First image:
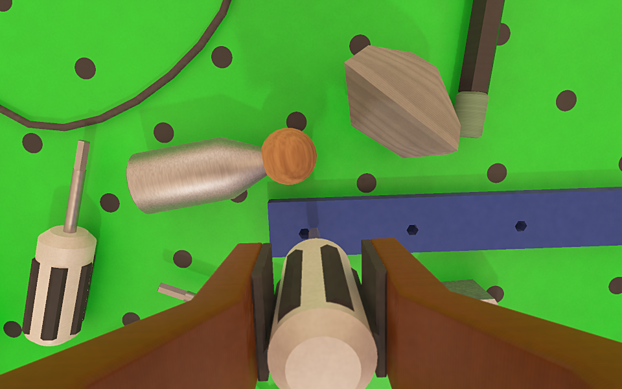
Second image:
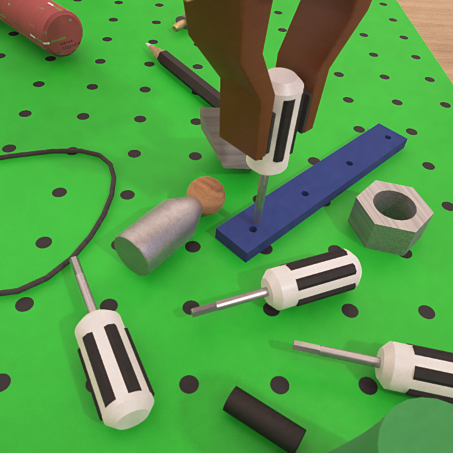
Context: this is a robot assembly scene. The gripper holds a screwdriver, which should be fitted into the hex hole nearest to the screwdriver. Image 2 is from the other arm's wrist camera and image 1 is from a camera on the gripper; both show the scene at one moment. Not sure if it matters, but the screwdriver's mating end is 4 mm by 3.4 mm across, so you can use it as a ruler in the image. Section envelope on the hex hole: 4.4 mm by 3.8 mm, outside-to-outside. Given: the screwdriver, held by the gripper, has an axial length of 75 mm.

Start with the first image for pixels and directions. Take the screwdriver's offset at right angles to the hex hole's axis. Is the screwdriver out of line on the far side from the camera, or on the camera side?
On the camera side, 1 mm.

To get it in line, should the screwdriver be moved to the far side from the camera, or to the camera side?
To the far side from the camera, 1 mm.

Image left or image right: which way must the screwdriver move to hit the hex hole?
Image left

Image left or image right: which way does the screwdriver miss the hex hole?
Image right
